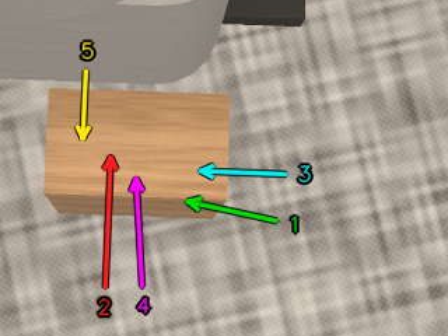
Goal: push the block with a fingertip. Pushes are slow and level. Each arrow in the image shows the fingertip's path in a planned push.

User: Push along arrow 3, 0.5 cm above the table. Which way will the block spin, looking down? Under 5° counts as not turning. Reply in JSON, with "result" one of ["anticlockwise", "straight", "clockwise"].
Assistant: {"result": "straight"}

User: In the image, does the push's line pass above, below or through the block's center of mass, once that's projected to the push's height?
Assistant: Through it

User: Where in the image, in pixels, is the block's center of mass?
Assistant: (137, 158)

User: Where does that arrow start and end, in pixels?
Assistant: From (285, 174) to (201, 171)
